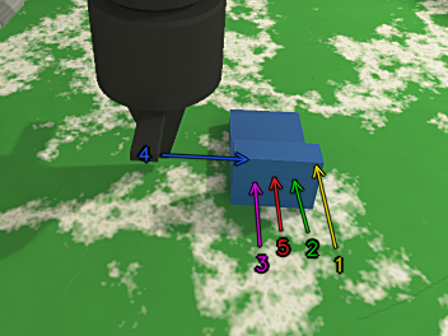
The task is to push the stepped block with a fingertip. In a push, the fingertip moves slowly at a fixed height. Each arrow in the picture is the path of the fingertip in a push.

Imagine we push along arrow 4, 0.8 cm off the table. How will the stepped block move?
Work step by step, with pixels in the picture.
The push goes from (162, 155) to (246, 159).
In the picture, it goes mostly right.
The center of mass is at (269, 157). Projected to the push's height, it's at (268, 161).
The push's line passes through the center of mass.
Pushing right, through the center of mass, slides it with almost no turn.
Answer: It slides along with almost no turn.
